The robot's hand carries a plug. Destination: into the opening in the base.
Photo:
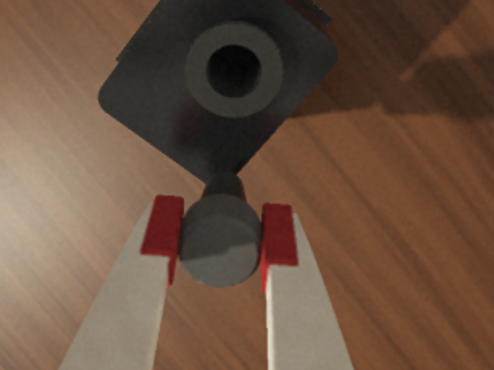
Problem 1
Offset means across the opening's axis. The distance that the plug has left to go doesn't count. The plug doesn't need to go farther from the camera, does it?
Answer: No, it doesn't.
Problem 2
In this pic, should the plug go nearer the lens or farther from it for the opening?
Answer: Nearer
